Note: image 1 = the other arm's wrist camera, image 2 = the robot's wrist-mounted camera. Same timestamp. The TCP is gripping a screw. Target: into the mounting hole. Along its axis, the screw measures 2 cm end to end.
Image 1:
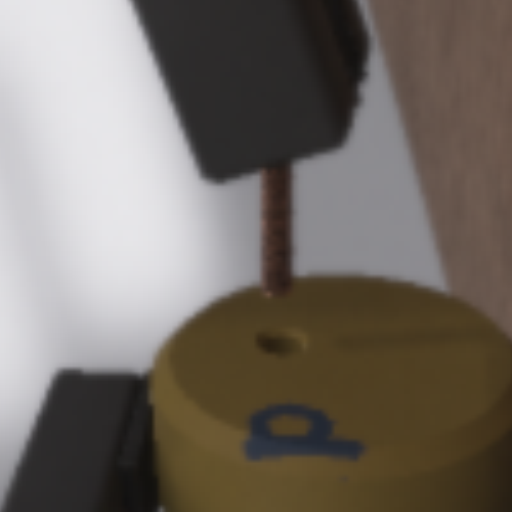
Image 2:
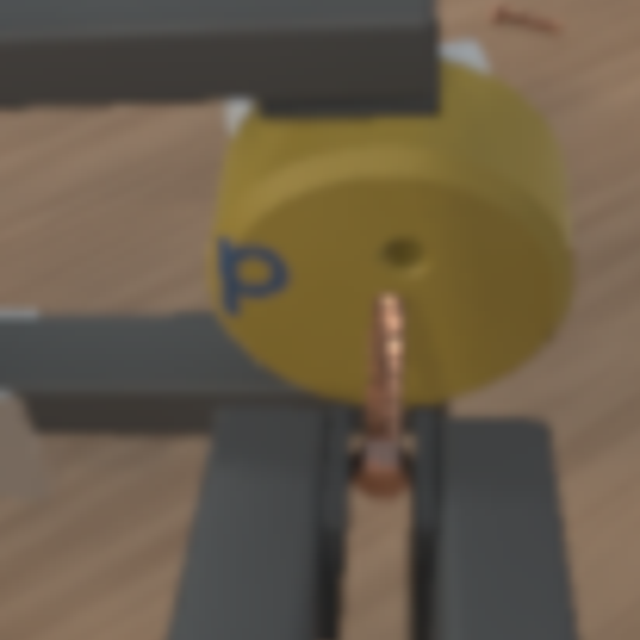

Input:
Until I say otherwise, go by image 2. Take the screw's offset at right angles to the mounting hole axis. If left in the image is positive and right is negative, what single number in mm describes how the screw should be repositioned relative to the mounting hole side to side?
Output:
-1.3 mm
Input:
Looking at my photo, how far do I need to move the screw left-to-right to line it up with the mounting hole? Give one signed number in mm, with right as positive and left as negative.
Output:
+1.3 mm
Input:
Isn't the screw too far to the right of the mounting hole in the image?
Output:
No
